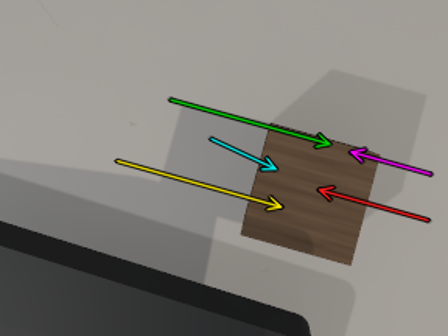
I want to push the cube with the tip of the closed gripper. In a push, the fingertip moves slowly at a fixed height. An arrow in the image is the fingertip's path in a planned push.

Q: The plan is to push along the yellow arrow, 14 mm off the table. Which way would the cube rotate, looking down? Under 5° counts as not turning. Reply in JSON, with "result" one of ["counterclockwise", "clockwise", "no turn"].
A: {"result": "counterclockwise"}
